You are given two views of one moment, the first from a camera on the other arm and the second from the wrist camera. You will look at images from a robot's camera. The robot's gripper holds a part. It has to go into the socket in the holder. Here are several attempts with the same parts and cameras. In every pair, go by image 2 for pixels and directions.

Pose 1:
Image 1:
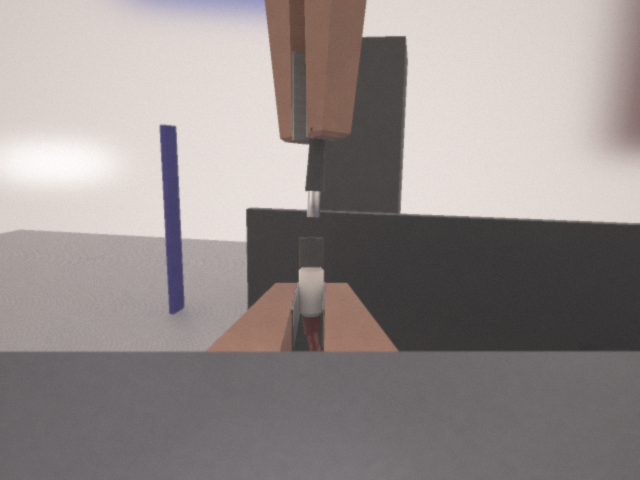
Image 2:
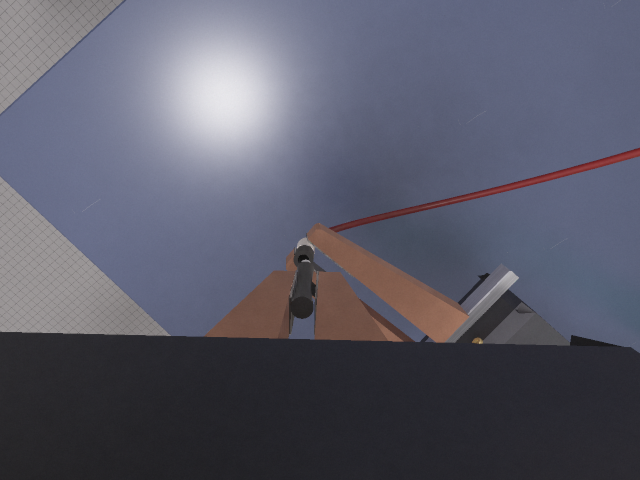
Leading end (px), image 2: [305, 264]
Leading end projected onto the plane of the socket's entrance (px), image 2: [306, 260]
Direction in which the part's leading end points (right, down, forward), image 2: [-0.03, -0.17, 0.98]

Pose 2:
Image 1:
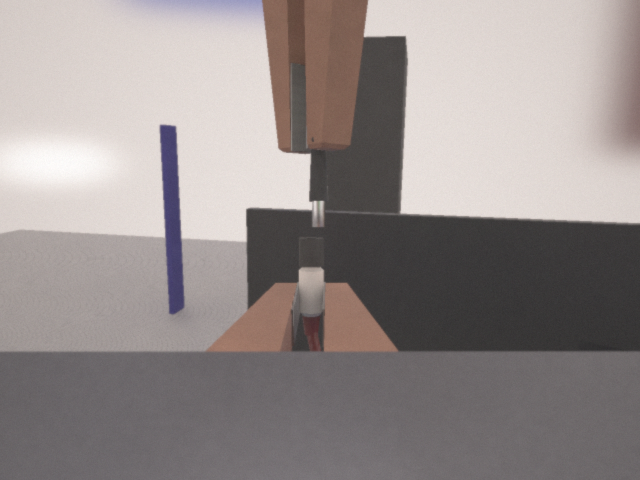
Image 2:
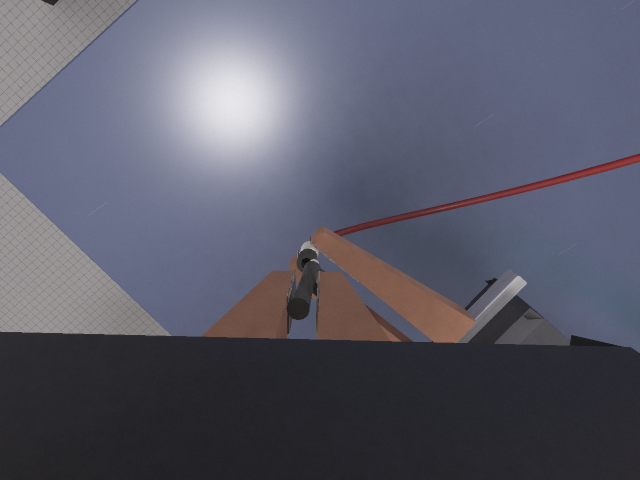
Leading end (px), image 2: [313, 264]
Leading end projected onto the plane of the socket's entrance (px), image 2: [314, 261]
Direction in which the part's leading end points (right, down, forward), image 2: [0.05, -0.18, 0.98]

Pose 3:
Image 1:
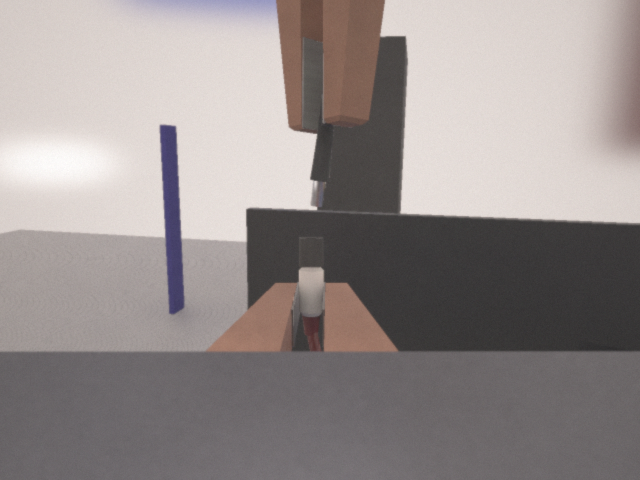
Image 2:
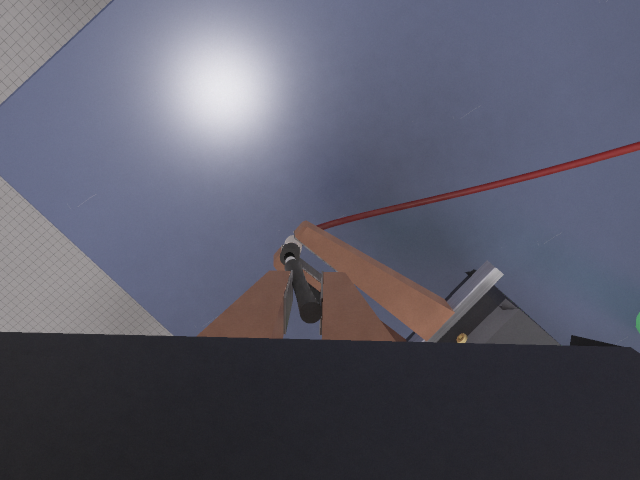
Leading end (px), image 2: [290, 261]
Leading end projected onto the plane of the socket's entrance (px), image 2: [292, 254]
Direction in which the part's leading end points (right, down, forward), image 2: [-0.18, -0.22, 0.96]

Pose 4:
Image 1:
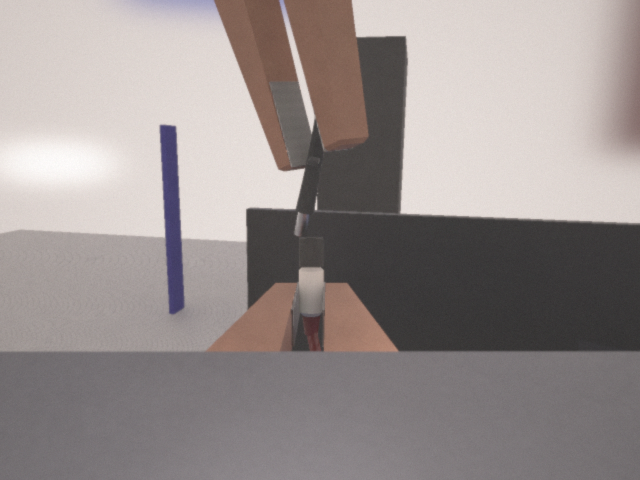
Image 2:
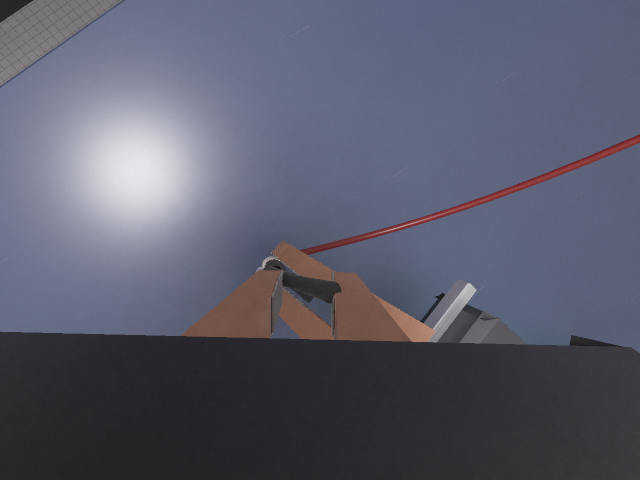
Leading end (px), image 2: [260, 272]
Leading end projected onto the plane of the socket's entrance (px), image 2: [260, 272]
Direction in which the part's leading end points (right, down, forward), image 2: [-0.50, -0.05, 0.87]

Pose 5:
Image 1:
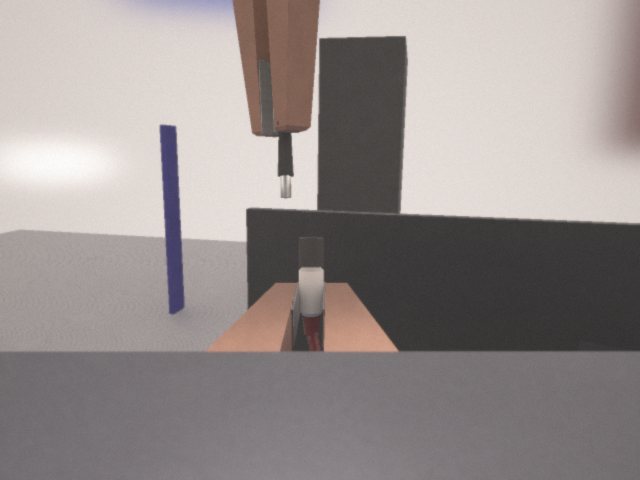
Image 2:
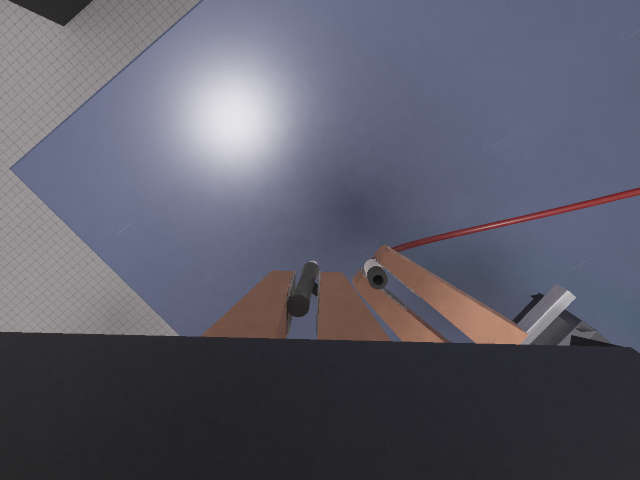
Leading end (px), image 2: [312, 265]
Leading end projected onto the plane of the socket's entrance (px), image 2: [313, 258]
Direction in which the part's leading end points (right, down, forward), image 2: [0.04, -0.15, 0.99]

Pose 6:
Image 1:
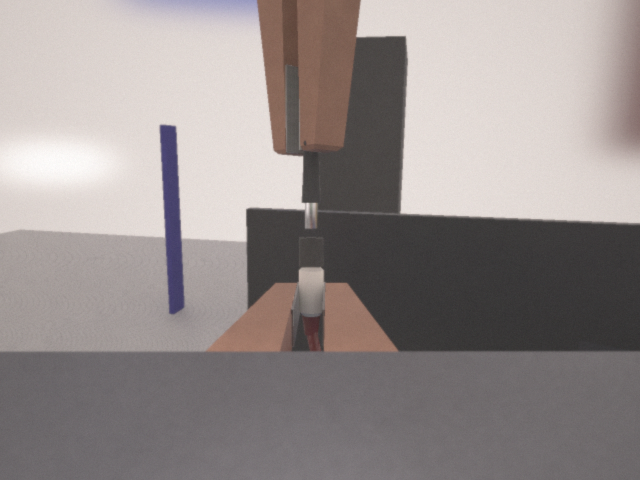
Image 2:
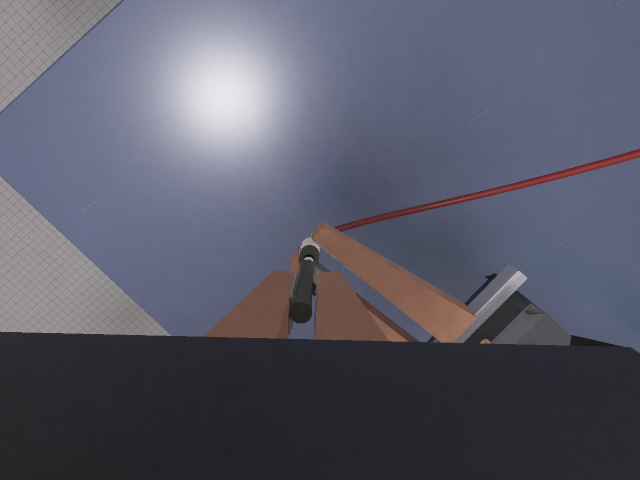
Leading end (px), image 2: [308, 261]
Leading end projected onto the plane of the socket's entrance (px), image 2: [308, 259]
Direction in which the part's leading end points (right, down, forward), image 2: [0.00, -0.22, 0.98]
